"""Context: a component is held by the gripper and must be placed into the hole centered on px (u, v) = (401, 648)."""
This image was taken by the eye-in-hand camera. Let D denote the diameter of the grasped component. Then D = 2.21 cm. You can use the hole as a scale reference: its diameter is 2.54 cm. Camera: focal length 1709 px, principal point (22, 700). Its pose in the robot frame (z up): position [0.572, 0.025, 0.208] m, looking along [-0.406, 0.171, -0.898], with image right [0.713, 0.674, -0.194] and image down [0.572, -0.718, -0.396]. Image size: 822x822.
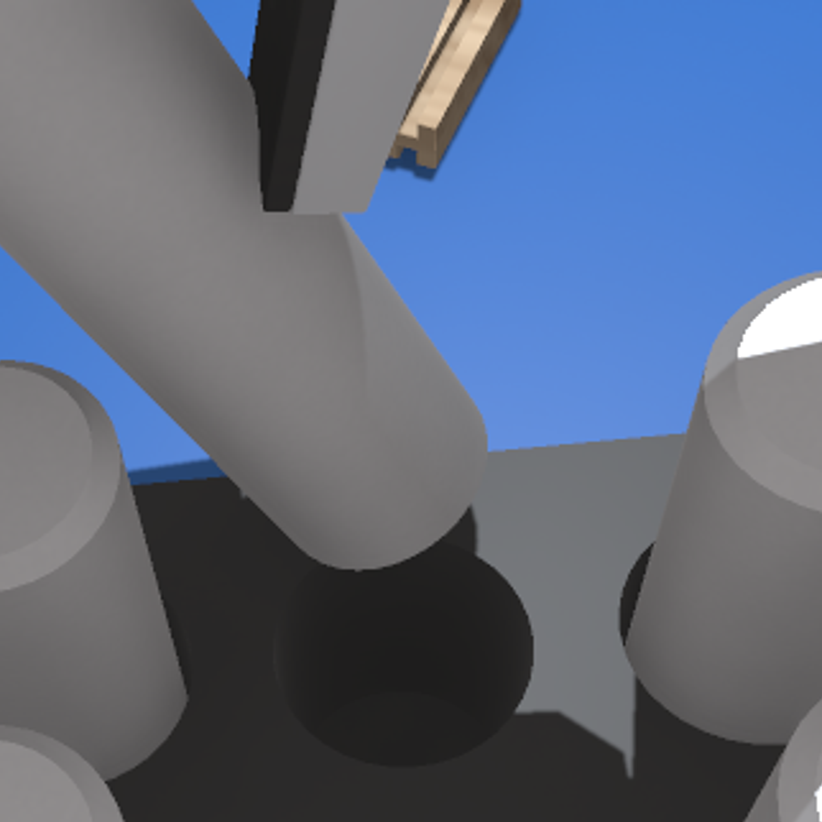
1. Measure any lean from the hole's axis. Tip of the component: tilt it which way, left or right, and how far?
22° to the left
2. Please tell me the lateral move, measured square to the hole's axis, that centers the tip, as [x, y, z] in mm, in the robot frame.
[11.4, -12.1, 0.0]
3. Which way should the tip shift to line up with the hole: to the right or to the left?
Right
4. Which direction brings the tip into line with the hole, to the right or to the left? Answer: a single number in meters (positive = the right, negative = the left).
+0.0014
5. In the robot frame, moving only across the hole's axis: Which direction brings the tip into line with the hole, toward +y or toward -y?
-y
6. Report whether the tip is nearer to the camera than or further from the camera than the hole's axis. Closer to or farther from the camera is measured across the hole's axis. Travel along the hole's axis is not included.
Further
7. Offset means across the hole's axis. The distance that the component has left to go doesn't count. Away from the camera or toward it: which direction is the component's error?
Away from the camera.
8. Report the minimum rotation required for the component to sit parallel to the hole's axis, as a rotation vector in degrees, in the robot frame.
[-14, 17, 0]
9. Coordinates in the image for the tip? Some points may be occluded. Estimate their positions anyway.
(387, 478)
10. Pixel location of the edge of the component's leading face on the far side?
(387, 401)
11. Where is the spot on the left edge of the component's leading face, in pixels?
(304, 496)
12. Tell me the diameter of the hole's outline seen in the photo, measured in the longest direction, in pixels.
261
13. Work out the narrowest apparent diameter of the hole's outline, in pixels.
230
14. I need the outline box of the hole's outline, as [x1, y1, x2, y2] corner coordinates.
[273, 536, 533, 766]
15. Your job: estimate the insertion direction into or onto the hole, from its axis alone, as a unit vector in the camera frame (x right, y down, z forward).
[0.19, 0.40, 0.90]
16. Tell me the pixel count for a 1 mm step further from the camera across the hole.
9.1
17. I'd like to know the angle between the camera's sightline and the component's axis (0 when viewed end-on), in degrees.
37
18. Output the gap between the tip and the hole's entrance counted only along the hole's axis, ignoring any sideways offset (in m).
0.0049
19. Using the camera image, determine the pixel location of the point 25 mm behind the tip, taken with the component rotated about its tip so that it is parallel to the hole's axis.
(386, 332)
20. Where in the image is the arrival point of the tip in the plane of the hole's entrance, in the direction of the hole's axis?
(387, 502)
